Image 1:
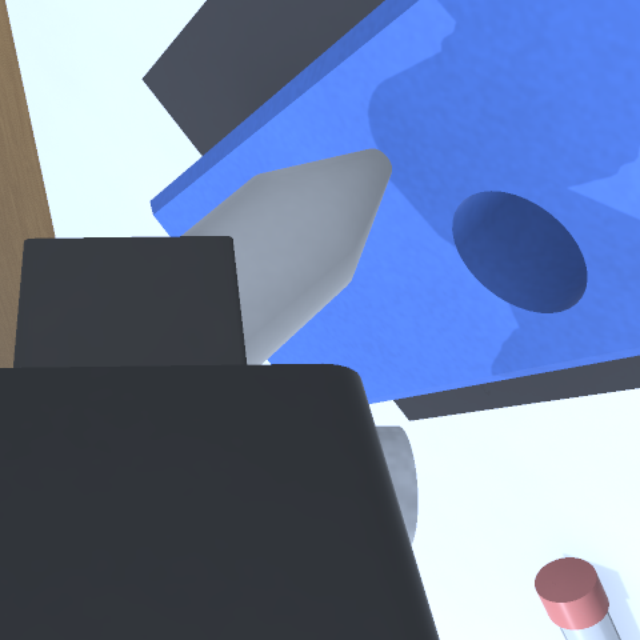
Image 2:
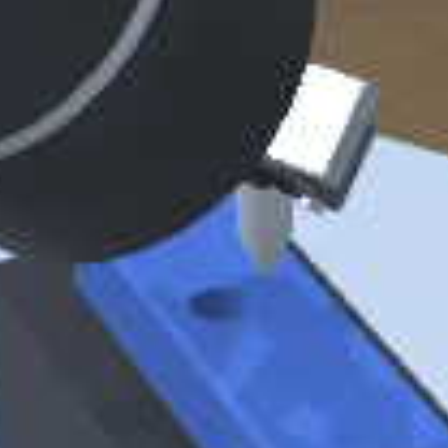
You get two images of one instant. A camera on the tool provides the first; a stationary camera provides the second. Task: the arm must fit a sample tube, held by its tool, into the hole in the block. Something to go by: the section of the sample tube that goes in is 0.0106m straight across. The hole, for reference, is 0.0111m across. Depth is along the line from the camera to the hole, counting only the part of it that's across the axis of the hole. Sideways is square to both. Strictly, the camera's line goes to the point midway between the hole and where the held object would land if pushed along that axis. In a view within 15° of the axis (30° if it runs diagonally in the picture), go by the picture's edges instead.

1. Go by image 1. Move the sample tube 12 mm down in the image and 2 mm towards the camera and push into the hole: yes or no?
Yes. It's already straight, so go ahead.
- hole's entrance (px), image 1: (516, 253)
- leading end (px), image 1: (378, 163)
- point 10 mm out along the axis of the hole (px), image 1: (435, 335)
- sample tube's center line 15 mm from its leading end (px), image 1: (246, 277)
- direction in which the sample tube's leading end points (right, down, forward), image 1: [0.72, -0.60, 0.36]
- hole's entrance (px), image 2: (218, 304)
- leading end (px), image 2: (265, 271)
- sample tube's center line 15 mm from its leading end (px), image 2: (264, 201)
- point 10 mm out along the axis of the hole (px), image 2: (217, 257)
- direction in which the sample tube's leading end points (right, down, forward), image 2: [0.05, 0.89, 0.44]
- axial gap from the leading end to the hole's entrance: 2 mm
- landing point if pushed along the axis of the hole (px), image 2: (265, 278)
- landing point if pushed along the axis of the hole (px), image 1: (391, 151)
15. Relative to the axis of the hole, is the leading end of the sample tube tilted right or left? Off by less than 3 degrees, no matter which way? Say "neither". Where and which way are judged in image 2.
neither
